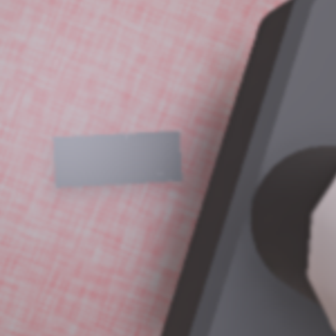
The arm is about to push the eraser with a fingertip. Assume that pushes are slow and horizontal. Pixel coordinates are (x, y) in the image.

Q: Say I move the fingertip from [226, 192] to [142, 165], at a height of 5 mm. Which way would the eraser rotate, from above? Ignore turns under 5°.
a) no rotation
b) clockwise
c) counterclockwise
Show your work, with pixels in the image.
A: In the image, it goes mostly left.
The center of mass is at [116, 158].
The push's line passes through the center of mass.
Pushing left, through the center of mass, slides it with almost no turn.
Answer: a
